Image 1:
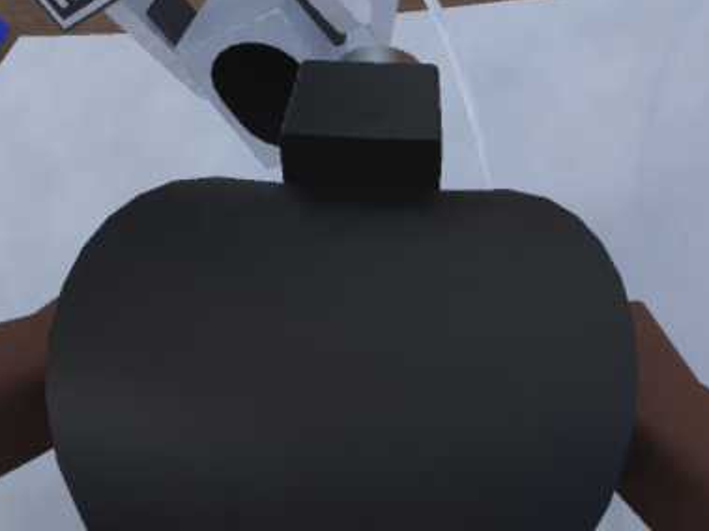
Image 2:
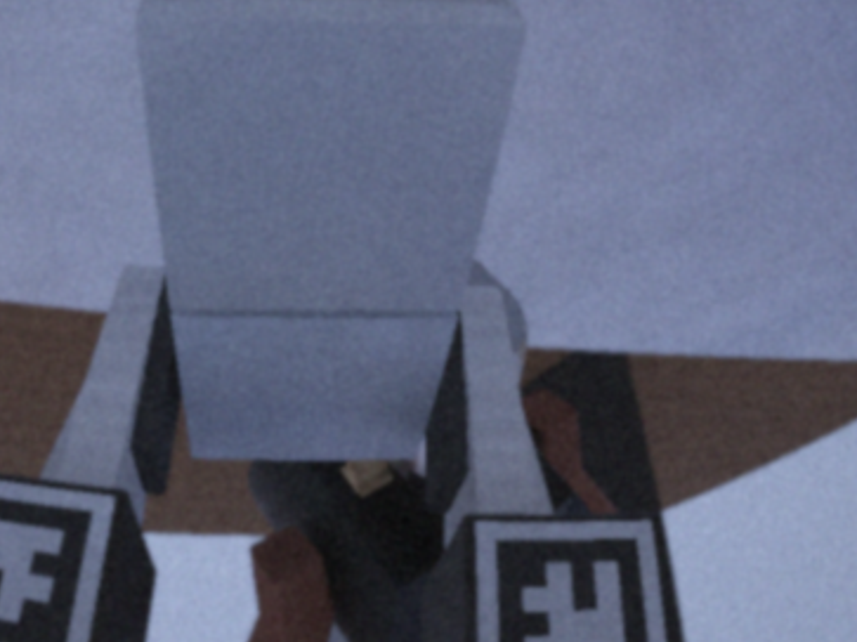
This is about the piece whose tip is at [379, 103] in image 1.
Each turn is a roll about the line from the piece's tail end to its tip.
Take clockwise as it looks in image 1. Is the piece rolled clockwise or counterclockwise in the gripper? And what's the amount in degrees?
0°
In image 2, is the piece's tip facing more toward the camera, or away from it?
toward
